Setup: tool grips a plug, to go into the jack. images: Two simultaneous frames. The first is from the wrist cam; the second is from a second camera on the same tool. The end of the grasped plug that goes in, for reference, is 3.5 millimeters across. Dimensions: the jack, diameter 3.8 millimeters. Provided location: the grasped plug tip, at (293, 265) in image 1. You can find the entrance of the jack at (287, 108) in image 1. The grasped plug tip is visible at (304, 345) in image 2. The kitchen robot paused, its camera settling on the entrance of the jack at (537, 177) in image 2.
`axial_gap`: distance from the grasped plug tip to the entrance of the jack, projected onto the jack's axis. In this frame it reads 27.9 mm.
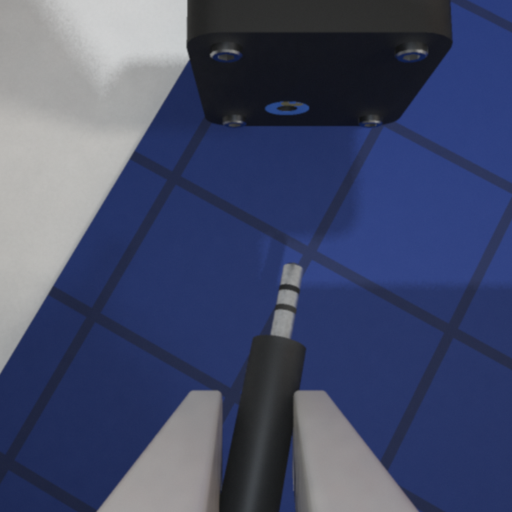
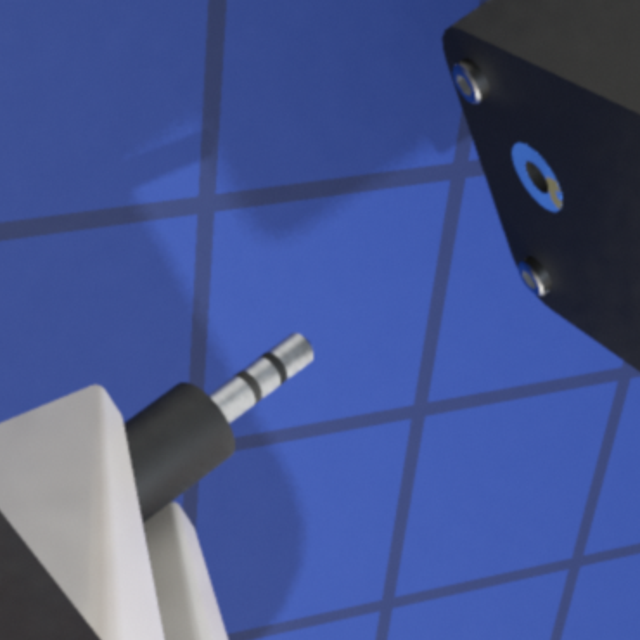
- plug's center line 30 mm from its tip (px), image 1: (260, 447)
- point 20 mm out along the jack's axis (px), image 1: (287, 219)
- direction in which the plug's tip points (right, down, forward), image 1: [0.19, -0.86, 0.48]
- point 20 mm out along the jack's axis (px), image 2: (367, 293)
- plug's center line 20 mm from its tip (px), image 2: (158, 454)
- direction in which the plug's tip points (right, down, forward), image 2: [0.76, -0.58, 0.30]
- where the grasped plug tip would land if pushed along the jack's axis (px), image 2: (539, 185)
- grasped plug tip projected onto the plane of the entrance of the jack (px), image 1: (292, 108)

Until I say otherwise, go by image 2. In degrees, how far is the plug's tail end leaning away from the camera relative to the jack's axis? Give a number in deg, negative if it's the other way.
-22

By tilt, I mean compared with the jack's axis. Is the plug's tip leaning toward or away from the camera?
It's leaning away from the camera.

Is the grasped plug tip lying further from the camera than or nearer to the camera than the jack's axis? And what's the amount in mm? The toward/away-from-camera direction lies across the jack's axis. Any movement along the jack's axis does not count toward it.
further, 1 mm

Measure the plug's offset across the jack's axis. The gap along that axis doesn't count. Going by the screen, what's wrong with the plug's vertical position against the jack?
It's low
